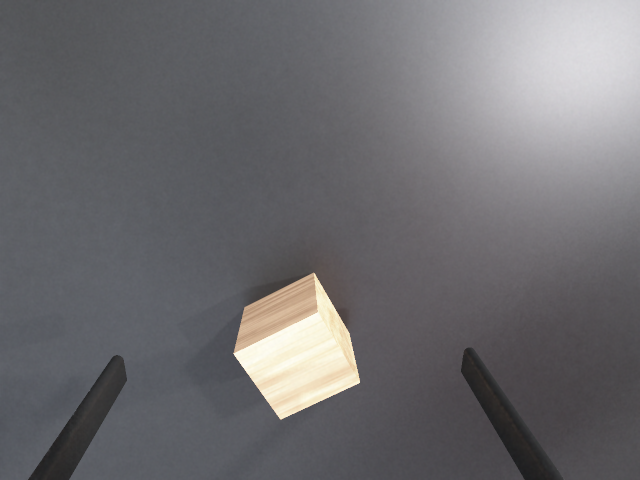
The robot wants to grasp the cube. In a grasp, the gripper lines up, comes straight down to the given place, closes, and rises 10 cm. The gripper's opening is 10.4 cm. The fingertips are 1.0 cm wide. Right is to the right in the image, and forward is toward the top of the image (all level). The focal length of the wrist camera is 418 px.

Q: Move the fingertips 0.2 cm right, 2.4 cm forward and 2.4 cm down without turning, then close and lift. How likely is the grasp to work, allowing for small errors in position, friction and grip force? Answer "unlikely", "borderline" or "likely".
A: unlikely

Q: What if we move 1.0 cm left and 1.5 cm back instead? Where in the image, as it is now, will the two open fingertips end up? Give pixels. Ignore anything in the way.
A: (100, 408) and (425, 399)

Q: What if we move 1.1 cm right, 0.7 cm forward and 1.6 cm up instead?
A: (141, 379) and (523, 370)

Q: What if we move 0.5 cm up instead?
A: (120, 378) and (467, 369)
